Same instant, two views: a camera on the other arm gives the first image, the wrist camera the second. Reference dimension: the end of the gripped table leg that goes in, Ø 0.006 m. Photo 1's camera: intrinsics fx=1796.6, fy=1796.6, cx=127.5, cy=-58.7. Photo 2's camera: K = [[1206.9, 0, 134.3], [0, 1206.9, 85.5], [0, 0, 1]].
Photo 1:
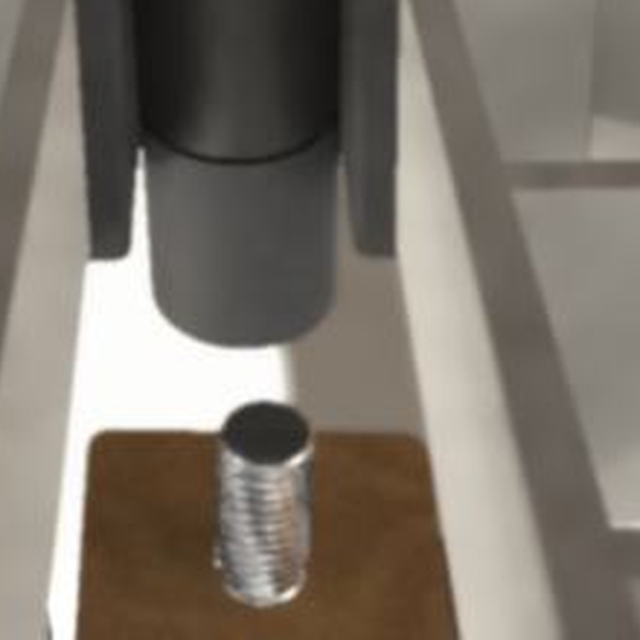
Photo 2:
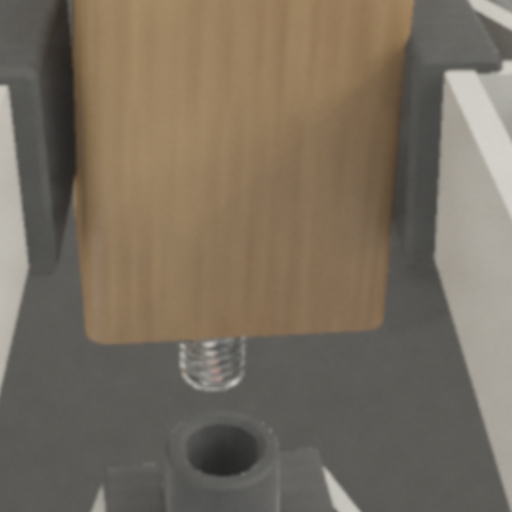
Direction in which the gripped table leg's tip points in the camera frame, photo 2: [0.00, 0.91, 0.42]
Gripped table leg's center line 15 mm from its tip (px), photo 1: [260, 590]
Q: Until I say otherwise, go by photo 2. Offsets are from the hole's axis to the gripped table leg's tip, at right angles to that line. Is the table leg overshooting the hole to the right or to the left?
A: left
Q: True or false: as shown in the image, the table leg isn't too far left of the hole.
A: False
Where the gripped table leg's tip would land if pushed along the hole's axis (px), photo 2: [213, 459]
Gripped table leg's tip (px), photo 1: [266, 431]
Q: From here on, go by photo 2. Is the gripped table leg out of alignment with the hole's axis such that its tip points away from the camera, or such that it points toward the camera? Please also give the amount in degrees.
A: 0°
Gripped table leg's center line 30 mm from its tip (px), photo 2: [222, 78]
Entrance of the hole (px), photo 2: [222, 445]
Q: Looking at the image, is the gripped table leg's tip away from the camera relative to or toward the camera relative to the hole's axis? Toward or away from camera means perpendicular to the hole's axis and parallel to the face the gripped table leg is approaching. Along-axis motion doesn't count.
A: Toward
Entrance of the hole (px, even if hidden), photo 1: [243, 287]
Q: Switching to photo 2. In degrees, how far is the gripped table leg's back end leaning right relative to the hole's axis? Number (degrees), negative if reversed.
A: 2
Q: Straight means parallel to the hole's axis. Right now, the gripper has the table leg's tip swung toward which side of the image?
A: Left
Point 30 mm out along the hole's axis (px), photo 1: [252, 610]
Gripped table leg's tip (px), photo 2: [211, 372]
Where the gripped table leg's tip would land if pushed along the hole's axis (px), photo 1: [264, 308]
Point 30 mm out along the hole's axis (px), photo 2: [219, 177]
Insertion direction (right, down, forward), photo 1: [-0.05, -0.84, -0.54]
